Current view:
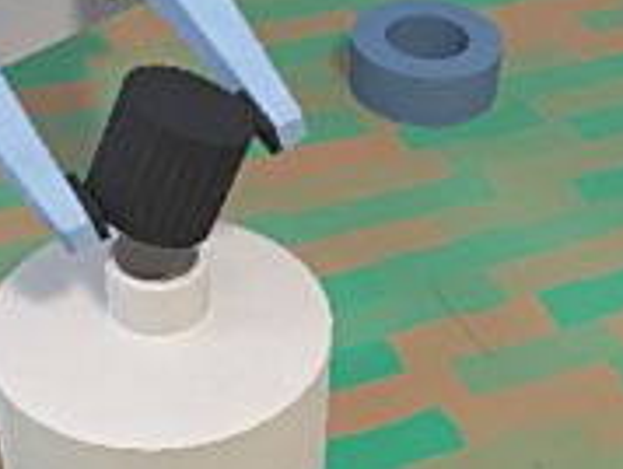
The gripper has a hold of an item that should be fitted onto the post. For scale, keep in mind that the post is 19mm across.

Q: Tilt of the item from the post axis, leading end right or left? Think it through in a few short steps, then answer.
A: Leading end at (148, 207)
20 mm back along its center line: (185, 117)
If it were straight, that would be at (143, 116)
The difference has a component of 42.5 px right
At about 5.81 px/mm, that's 42.5 / 5.81 = 7.3 mm
Its top leans asin(7.3 / 20) = 21° that way, so its leading end points left
Answer: Left

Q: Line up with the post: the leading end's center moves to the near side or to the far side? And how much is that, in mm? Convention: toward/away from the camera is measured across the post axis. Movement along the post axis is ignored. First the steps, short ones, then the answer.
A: Leading end at (148, 207), post at (156, 254)
Gap along the axis ≈ 8.7 mm
Pushed straight on, it lands at (150, 244)
Its miss has a component of 10.9 px to the far side
Scale that way ≈ 3.42 px/mm
Offset = 10.9 / 3.42 = 3.2 mm
Answer: Near side, 3.2 mm

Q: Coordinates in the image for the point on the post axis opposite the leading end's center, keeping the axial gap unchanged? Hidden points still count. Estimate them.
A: (154, 217)

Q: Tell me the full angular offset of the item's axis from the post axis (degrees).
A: 22°
